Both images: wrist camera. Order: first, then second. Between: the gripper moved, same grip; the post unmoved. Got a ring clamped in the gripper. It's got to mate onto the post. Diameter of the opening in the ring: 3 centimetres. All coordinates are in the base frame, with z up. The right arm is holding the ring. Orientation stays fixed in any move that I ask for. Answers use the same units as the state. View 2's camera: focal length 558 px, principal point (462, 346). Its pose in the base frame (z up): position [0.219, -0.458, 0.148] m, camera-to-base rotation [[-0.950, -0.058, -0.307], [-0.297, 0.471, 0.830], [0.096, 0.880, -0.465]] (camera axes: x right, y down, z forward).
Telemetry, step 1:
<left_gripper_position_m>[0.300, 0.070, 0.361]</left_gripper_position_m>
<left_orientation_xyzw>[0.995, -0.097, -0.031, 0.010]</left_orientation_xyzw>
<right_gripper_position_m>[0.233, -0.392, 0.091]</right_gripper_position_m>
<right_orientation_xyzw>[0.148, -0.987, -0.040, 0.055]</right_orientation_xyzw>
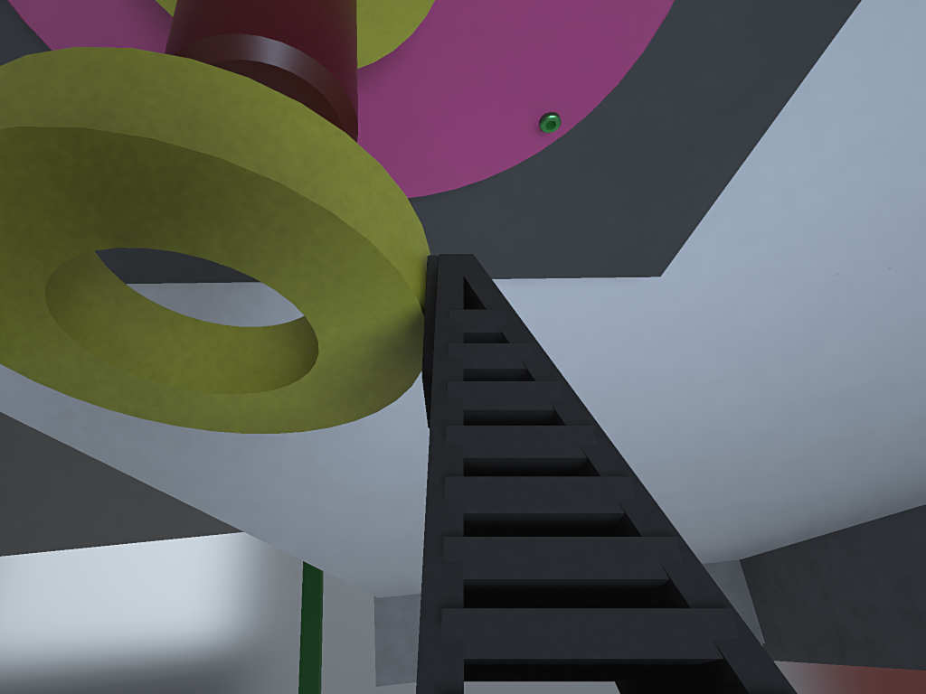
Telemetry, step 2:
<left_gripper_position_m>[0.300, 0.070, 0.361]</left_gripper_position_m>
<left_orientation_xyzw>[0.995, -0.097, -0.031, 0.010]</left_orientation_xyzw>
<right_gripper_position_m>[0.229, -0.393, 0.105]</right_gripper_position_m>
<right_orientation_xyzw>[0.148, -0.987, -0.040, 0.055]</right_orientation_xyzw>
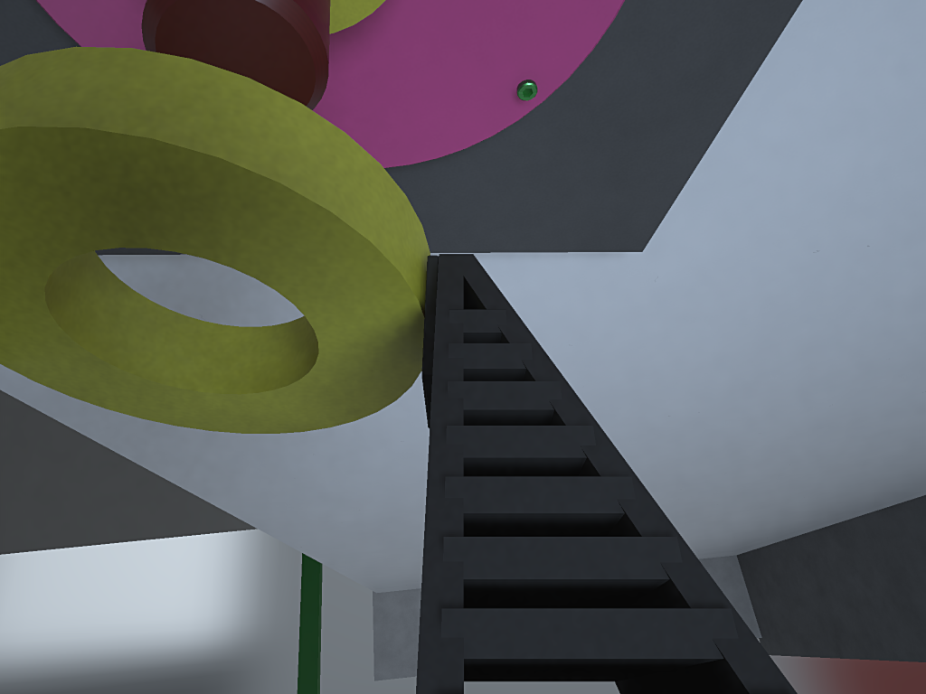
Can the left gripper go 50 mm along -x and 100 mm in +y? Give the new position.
[0.250, 0.170, 0.361]
